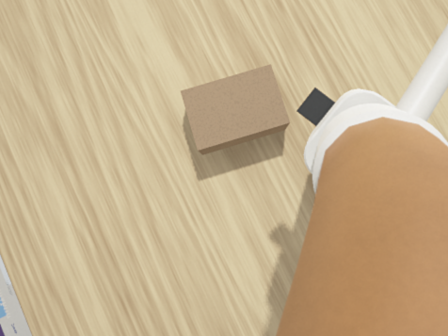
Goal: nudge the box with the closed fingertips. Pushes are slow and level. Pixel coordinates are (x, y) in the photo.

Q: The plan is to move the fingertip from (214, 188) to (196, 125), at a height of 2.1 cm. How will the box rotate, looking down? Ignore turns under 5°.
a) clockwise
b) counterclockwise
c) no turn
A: a
